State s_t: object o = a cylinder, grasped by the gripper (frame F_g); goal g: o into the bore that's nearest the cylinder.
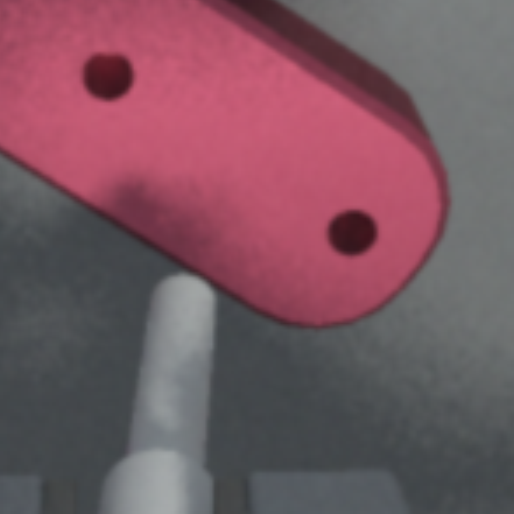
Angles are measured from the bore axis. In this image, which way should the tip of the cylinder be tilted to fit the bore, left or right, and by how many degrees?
Left, 5 degrees

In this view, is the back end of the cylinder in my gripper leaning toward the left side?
Yes

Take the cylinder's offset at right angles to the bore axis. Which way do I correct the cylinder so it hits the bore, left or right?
left

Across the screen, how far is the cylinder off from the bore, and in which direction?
6.4 mm to the right

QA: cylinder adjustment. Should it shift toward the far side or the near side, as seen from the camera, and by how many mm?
Near side, 5.1 mm

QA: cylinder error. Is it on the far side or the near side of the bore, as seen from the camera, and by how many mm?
Far side, 5.1 mm
